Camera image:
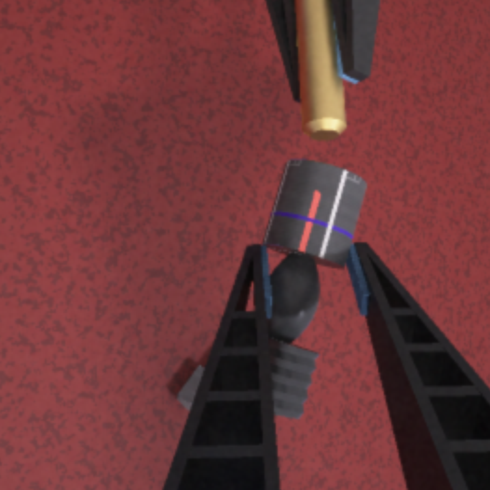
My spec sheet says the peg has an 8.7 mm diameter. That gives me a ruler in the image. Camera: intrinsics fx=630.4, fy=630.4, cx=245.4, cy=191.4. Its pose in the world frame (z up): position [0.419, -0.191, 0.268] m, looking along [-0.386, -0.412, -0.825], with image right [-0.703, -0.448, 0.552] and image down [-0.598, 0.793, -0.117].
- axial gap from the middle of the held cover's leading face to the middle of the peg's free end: 5.5 mm
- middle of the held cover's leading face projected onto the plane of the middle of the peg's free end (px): (324, 148)
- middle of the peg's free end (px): (324, 135)
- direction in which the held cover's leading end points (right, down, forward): [0.29, -0.94, 0.17]
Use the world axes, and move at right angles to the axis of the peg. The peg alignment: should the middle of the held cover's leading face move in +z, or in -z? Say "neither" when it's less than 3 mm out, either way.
+z
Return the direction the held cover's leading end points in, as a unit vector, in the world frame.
[0.29, -0.95, 0.13]
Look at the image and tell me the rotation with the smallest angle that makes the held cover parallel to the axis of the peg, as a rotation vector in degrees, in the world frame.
[16, 6, 10]
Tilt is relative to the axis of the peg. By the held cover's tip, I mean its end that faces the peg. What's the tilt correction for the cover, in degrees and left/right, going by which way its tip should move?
19° left
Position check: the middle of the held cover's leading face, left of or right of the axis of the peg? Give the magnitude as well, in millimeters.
left, 0.2 mm
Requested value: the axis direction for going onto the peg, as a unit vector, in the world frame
[0.45, -0.88, -0.17]
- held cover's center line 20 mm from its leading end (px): (299, 268)
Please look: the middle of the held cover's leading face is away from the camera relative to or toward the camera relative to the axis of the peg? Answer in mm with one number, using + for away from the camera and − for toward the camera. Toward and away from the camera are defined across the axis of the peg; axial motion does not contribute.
+6.8
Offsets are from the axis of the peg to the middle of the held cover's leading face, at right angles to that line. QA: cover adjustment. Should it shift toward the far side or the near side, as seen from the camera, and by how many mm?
Near side, 6.8 mm
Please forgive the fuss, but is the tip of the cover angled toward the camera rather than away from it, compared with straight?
Yes
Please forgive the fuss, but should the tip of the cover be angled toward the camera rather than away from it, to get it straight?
No
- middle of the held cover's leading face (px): (326, 173)
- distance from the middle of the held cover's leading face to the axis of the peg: 6.8 mm
